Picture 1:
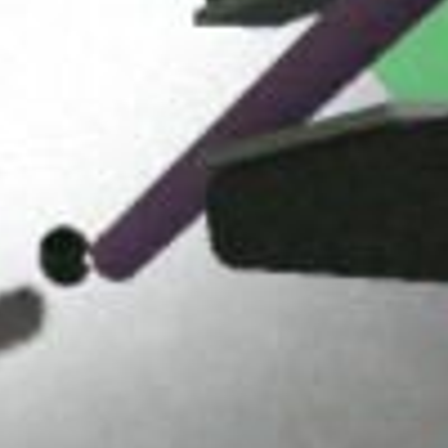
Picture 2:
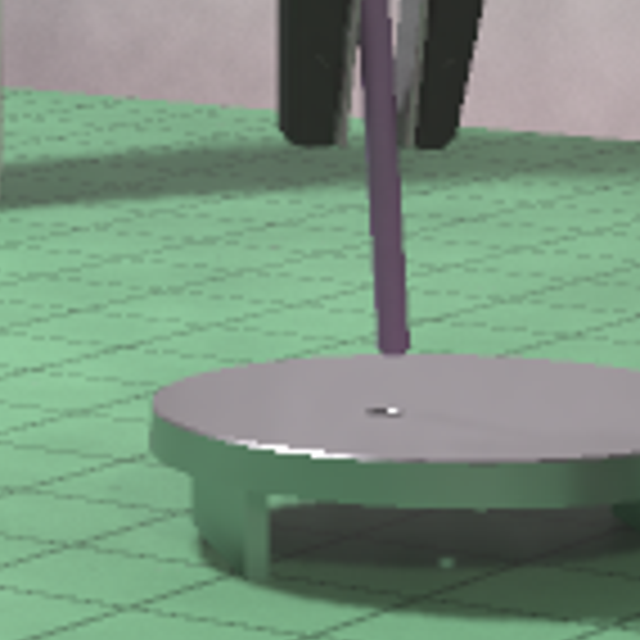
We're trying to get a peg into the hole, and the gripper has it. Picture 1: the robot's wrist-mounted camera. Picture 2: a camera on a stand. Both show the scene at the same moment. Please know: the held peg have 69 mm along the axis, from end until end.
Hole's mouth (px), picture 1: [65, 256]
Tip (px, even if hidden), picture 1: [113, 258]
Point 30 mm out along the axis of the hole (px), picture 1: [265, 202]
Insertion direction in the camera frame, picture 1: [-0.37, 0.07, 0.93]
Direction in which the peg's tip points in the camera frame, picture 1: [-0.16, 0.23, 0.96]
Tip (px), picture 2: [394, 352]
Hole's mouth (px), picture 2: [384, 412]
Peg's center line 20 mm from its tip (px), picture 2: [386, 217]
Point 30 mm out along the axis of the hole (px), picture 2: [386, 194]
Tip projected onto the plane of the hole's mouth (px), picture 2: [393, 412]
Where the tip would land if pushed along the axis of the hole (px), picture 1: [64, 271]
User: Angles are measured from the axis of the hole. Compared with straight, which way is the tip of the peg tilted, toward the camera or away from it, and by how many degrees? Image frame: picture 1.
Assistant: Away from the camera, 9°
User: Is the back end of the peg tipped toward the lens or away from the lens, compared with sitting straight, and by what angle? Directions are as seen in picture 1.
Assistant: Toward the lens, 9°
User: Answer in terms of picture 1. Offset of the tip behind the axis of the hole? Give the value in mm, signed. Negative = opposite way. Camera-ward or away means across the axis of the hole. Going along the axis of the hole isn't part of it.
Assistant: -0.5
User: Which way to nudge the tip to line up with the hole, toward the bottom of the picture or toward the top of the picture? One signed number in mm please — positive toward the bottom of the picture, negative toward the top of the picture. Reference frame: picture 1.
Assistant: -1.2
